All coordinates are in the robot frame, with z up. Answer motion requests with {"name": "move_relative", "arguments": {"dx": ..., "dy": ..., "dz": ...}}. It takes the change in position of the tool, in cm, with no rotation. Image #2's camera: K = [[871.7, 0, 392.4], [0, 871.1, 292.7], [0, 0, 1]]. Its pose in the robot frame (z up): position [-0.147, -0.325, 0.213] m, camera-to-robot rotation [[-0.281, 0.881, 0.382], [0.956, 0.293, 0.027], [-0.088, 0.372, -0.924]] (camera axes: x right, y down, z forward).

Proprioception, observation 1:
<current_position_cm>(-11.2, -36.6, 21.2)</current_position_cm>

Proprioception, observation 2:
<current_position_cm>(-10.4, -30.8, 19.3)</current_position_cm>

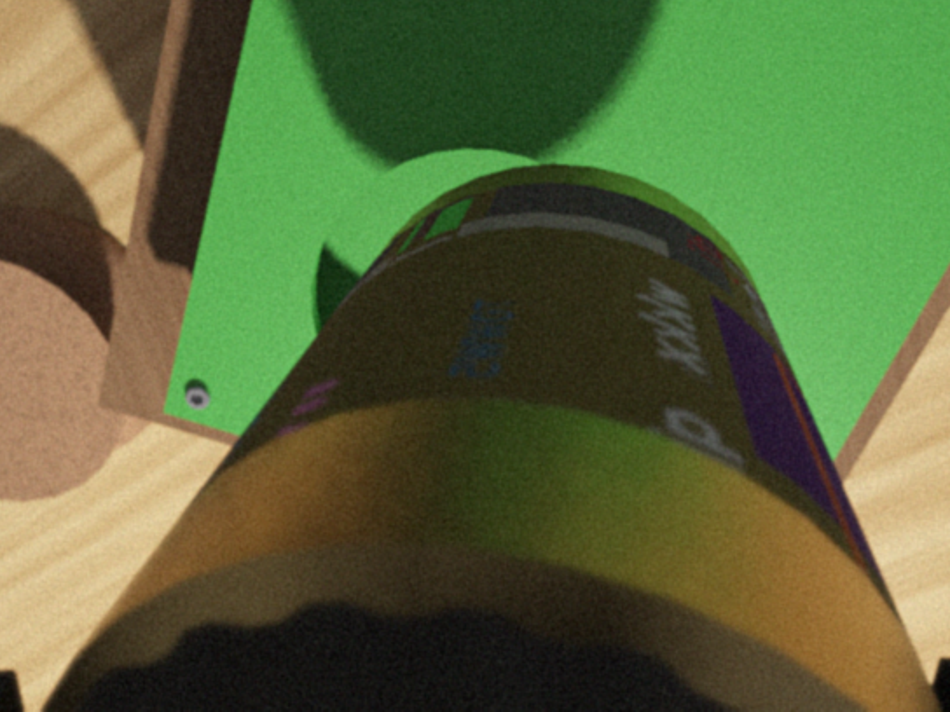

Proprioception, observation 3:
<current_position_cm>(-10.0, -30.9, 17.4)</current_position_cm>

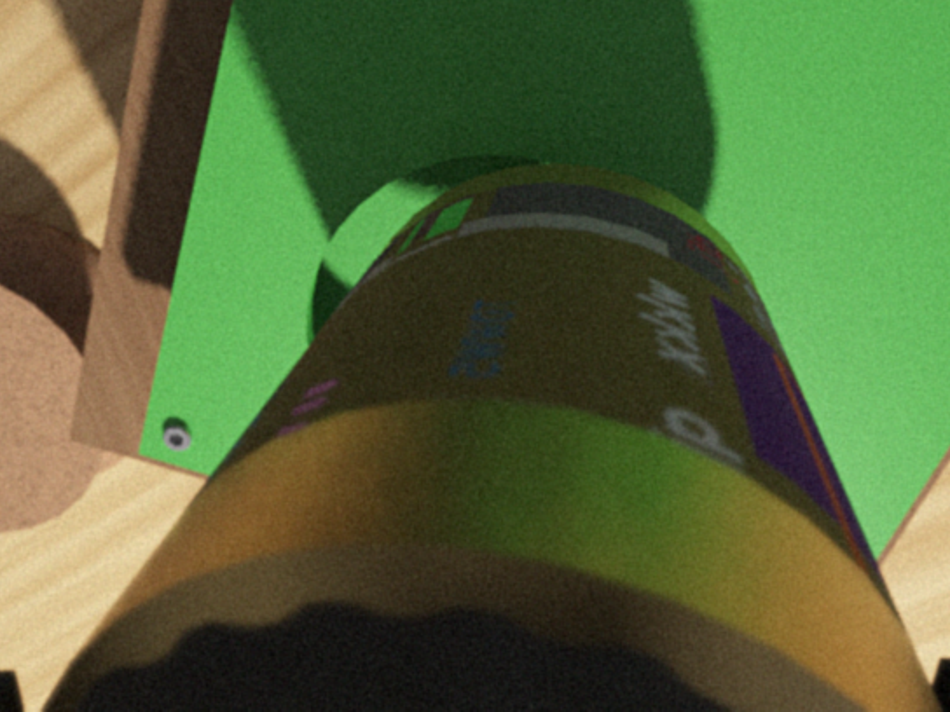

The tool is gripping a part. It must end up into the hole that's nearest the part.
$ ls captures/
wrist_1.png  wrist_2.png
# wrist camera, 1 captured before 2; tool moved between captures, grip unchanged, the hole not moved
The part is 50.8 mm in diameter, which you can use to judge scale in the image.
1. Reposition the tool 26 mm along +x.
{"name": "move_relative", "arguments": {"dx": 2.6, "dy": 0.0, "dz": 0.0}}
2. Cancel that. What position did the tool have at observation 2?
(-10.4, -30.8, 19.3)
